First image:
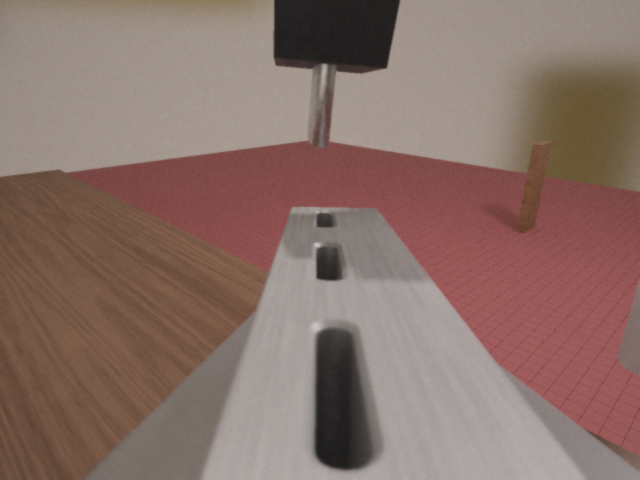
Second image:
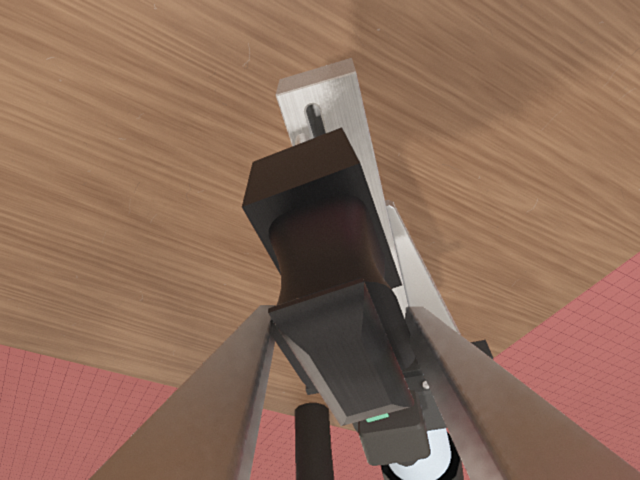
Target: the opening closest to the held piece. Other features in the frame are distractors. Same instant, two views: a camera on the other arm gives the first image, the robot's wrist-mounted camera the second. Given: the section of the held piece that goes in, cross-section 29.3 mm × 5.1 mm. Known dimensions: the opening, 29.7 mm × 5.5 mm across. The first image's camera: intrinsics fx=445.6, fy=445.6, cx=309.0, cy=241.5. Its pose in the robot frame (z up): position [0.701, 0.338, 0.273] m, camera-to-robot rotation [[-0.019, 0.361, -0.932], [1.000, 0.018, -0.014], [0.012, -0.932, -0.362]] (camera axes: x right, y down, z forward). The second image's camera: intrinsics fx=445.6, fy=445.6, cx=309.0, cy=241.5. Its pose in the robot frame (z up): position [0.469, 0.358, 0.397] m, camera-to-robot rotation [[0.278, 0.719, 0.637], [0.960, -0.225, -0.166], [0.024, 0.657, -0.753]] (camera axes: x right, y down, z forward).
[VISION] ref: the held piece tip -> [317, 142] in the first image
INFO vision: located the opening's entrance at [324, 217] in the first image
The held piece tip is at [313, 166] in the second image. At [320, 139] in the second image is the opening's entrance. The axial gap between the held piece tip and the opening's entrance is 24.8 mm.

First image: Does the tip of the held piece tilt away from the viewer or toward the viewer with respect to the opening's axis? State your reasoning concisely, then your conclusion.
Tip at [317, 142]
30 mm back along its center line: [326, 40]
If it were straight, that would be at [318, 41]
The difference has a component of 1.6 px toward the viewer
At about 0.66 px/mm, that's 1.6 / 0.66 = 2.4 mm
Its tail end leans asin(2.4 / 30) = 5° that way, so its tip points away from the viewer
Answer: Away
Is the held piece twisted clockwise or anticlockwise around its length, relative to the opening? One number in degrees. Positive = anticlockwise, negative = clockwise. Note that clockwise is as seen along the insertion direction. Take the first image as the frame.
5
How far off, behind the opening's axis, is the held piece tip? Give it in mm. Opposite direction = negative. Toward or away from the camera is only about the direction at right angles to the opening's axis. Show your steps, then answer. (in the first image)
The first image: tip at [317, 142], opening at [324, 217]
The second image: tip at [313, 166], opening at [320, 139]
Let g be the gap along the axis, d the offset away from the first image's camera, and s the offset to the right in the first image
s ≈ -3.0 mm
In the first image it looks 24.3 mm out along the axis: 0.98 g + 0.18 d = 24.3
In the second image it looks 9.9 mm out along the axis: 0.36 g - 0.91 d - 0.22 s = 9.9
Solving: g = 24.9 mm, d = -0.3 mm
Answer: -0.3
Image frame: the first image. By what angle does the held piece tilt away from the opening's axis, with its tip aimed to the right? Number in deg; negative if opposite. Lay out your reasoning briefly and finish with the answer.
Tip at [317, 142]
30 mm back along its center line: [326, 40]
If it were straight, that would be at [318, 41]
The difference has a component of 7.1 px to the right
At about 3.3 px/mm, that's 7.1 / 3.3 = 2.2 mm
Its tail end leans asin(2.2 / 30) = 4° that way, so its tip points to the left
Answer: -4
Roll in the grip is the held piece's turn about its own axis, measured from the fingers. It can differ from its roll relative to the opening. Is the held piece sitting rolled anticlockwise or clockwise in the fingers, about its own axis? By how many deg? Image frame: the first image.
Anticlockwise, 21°
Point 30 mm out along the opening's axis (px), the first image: [326, 125]
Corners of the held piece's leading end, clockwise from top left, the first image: [307, 137], [321, 138], [328, 148], [312, 146]
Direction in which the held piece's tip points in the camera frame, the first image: [-0.08, 0.94, 0.32]
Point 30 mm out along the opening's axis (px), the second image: [321, 169]
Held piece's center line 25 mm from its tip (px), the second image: [320, 201]
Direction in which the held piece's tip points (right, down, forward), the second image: [-0.08, -0.61, 0.79]
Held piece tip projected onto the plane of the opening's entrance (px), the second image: [313, 141]
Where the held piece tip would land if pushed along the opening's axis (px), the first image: [315, 218]
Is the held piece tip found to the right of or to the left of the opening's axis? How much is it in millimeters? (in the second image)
Left, 2.8 mm
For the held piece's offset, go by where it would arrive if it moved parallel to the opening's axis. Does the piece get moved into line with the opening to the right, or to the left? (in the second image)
right
